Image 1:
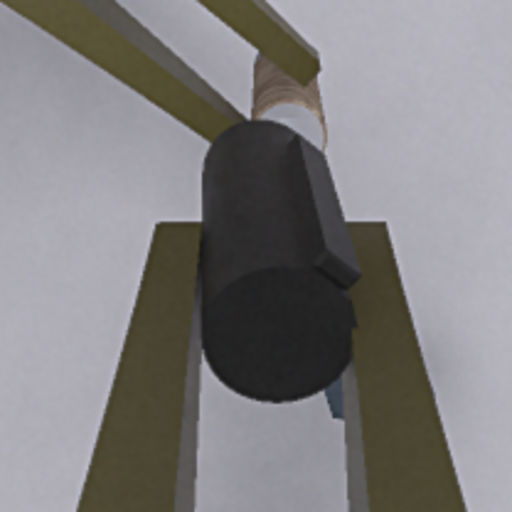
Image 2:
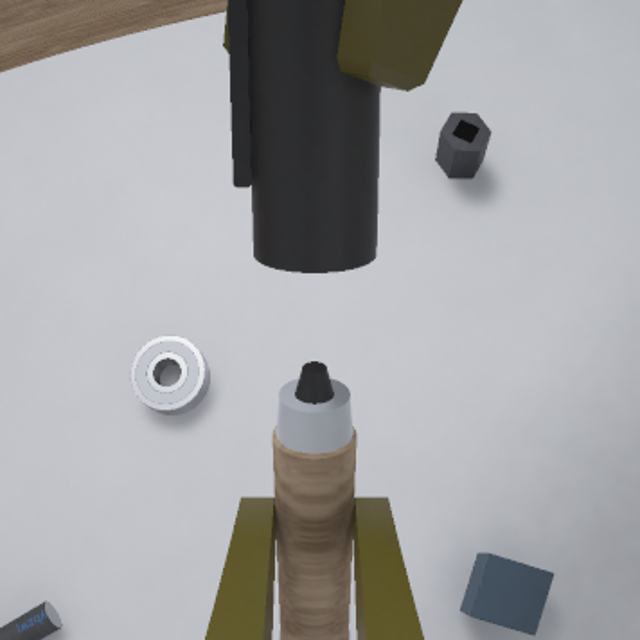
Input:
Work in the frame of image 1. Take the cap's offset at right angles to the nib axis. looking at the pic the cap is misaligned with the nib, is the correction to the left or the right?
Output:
to the right

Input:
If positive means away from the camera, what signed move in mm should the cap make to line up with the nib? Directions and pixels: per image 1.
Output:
+4.6 mm

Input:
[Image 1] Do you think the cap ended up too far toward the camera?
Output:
Yes

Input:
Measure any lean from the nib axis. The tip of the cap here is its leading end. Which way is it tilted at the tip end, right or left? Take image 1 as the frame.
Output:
left

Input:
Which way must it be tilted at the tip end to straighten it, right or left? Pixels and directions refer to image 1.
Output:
right

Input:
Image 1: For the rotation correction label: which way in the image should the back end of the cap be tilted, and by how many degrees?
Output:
Left, 3.1°

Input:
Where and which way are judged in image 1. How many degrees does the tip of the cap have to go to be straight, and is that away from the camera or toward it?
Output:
2.6°, away from the camera
